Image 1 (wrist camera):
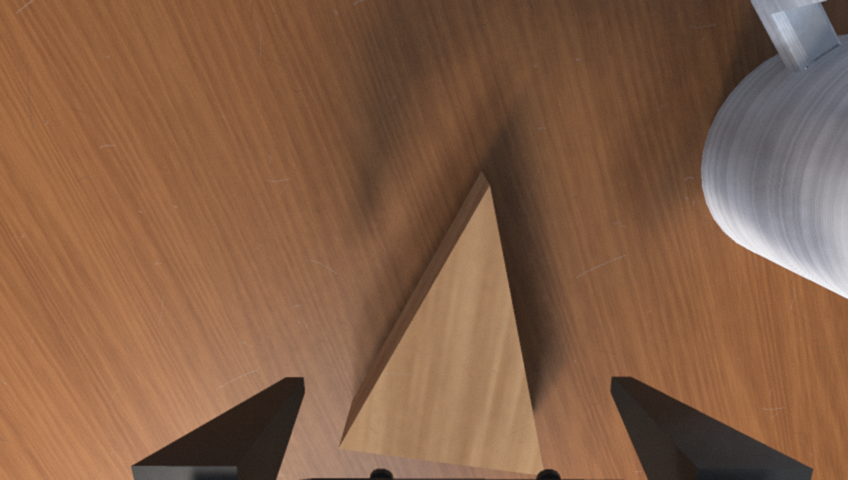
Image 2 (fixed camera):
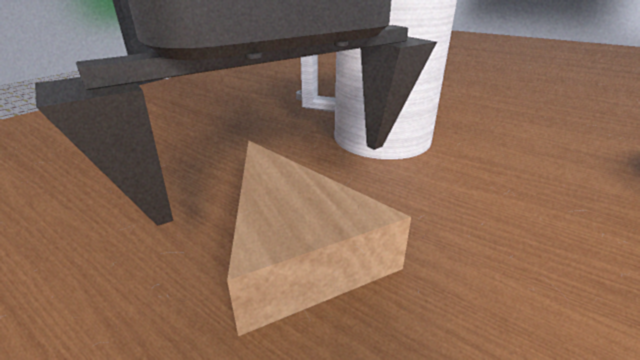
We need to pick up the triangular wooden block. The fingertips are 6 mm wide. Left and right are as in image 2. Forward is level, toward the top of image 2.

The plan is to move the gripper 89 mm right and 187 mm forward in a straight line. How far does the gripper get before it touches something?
About 42 mm
